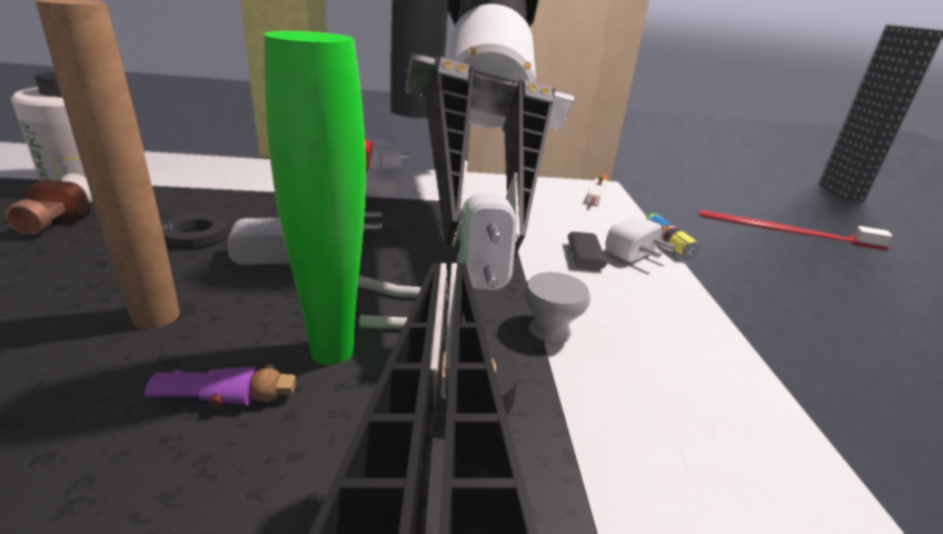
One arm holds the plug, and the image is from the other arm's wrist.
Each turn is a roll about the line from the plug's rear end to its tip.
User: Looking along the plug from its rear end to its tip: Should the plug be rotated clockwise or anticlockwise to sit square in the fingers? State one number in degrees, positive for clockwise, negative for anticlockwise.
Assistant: -10
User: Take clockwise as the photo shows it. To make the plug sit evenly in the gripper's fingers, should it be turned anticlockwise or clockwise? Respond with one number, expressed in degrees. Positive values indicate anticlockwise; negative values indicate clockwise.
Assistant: -10
